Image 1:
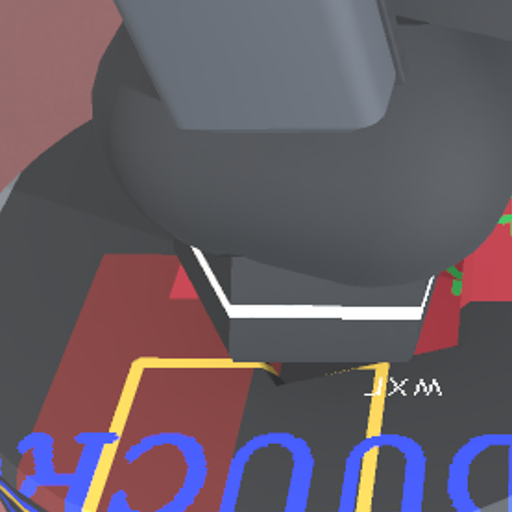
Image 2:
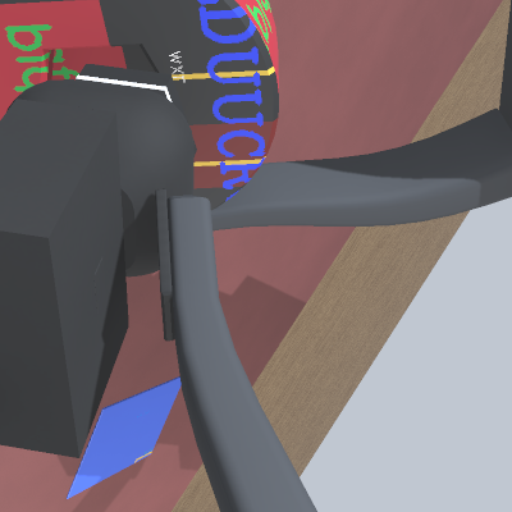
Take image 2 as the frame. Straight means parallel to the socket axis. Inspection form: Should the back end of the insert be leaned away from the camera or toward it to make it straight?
The back end should be leaned 6.9° away from the camera.
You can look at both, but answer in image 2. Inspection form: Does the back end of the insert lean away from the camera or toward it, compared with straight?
The back end leans 6.9° toward the camera.
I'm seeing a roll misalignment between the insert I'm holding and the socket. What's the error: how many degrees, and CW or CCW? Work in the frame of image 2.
6.5° CW
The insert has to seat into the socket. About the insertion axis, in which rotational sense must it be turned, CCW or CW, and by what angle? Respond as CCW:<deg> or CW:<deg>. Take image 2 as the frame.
CCW:6.5
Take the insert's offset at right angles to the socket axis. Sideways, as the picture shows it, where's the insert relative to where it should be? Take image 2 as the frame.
Too far right
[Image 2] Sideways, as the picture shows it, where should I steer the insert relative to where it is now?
Further left
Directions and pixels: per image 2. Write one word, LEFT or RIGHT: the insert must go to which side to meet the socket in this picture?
LEFT
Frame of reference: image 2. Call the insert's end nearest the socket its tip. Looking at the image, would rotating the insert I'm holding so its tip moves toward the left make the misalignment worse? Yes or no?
No
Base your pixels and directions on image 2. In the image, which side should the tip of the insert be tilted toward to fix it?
Left
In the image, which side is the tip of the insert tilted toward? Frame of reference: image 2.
Right
